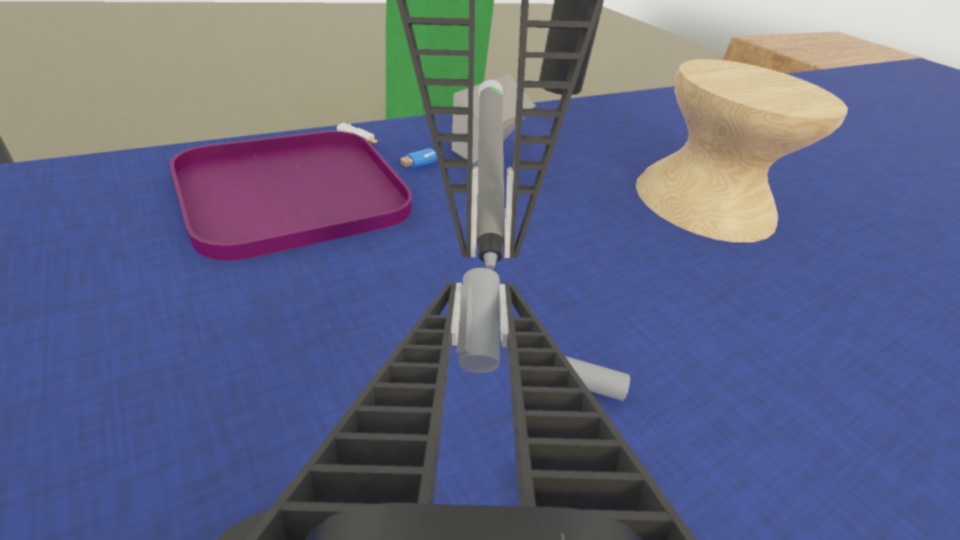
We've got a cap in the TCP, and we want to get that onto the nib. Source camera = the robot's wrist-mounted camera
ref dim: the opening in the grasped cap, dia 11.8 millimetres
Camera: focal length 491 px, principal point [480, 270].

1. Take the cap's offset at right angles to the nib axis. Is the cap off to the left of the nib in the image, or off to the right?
It's off to the left.

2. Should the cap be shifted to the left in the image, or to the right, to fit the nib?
It should be shifted to the right.

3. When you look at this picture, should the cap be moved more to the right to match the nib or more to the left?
right

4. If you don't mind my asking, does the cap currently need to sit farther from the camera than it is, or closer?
closer

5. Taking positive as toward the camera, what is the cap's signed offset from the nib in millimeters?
-1.4 mm

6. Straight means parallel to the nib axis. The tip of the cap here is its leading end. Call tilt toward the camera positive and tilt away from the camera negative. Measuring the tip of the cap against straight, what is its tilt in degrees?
-2°

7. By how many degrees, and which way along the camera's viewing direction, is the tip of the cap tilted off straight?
2° away from the camera
